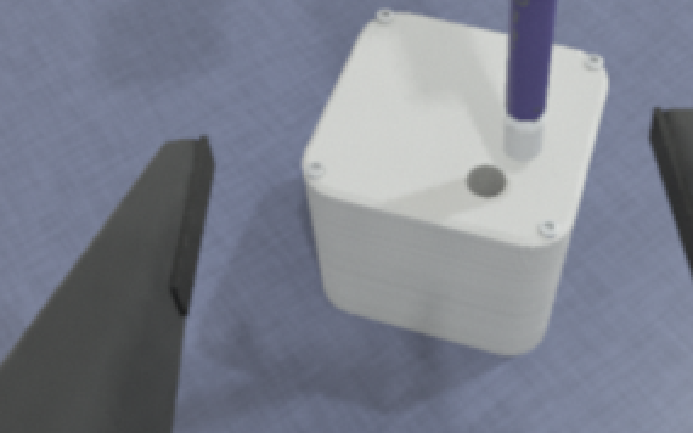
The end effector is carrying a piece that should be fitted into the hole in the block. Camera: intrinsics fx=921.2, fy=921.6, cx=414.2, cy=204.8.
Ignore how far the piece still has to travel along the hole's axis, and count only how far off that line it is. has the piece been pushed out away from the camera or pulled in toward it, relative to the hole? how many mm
pushed out away from the camera, 3 mm
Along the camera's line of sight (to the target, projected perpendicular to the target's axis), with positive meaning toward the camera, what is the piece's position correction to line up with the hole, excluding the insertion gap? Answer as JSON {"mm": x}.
{"mm": 3}
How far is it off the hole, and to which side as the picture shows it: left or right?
8 mm to the right
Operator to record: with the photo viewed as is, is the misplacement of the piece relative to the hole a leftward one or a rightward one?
Rightward
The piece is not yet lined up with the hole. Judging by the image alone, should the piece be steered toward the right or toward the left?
Toward the left
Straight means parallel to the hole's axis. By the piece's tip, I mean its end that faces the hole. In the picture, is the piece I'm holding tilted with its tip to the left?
No
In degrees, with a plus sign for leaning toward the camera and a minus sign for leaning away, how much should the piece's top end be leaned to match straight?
+2°
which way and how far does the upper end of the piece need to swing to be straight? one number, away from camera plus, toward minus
-2°
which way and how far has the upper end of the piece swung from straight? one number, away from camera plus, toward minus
+2°
